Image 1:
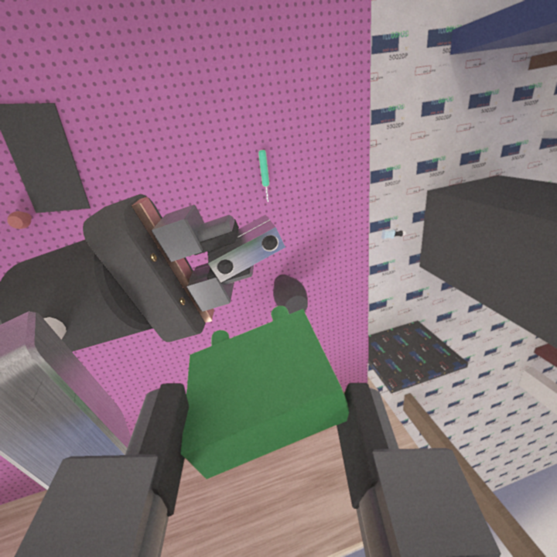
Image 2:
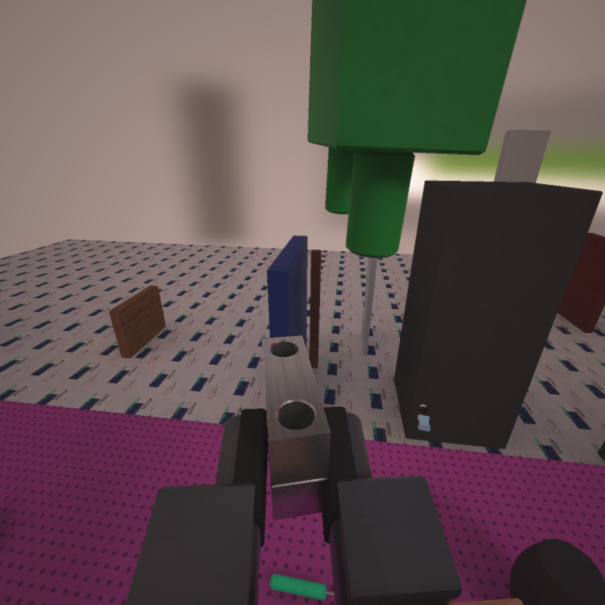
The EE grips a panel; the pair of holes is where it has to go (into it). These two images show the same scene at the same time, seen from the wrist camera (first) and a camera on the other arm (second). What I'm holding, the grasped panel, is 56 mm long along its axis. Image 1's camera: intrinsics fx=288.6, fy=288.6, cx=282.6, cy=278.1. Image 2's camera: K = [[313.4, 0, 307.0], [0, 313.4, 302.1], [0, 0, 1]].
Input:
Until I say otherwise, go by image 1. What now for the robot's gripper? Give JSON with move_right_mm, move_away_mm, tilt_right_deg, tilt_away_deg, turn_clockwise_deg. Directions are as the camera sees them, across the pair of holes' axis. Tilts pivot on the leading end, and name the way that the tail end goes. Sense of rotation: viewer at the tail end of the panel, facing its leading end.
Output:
{"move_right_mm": 10.1, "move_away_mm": -14.2, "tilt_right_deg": 3, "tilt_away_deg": -1, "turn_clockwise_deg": -6}
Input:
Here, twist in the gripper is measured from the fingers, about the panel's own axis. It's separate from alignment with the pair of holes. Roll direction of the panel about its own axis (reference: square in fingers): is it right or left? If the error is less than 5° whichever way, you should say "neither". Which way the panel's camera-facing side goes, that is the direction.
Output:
Left
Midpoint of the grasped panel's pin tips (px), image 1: (249, 324)
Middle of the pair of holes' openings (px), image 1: (247, 255)
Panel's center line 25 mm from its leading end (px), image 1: (257, 362)
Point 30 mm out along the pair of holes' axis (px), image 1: (256, 277)
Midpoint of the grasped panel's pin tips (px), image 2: (353, 226)
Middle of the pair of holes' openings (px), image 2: (289, 376)
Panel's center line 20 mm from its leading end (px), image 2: (365, 108)
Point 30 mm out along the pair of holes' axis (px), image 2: (287, 278)
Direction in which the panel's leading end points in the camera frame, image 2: [-0.04, 0.88, 0.46]
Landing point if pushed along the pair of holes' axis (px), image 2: (340, 402)
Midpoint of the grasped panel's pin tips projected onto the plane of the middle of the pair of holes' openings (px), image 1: (238, 281)
